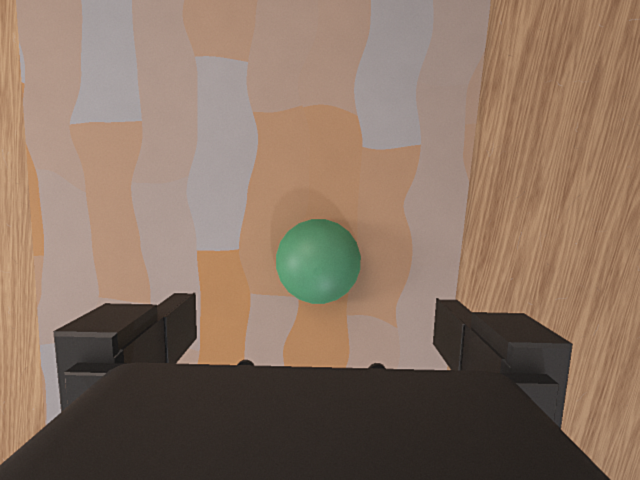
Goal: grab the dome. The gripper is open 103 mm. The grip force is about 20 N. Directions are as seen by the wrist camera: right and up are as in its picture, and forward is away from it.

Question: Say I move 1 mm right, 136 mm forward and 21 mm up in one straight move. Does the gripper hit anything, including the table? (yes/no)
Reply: no

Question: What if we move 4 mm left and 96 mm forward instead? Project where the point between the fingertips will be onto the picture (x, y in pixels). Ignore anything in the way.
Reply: [311, 288]

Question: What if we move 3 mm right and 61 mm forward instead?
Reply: [321, 295]
